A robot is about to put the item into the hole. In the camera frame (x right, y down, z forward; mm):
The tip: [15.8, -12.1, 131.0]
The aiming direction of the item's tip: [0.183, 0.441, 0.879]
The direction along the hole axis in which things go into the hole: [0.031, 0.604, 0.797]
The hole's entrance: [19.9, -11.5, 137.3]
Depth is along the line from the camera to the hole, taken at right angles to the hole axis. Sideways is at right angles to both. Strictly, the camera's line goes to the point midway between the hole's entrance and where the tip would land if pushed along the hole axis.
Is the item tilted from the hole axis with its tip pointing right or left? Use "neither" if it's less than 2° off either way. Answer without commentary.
Right

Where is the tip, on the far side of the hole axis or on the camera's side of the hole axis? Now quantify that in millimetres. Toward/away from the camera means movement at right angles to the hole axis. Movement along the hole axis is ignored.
Camera's side, 4 mm

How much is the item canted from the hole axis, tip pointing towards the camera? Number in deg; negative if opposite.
-11.7

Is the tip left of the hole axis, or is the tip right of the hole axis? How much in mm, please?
Left, 3 mm
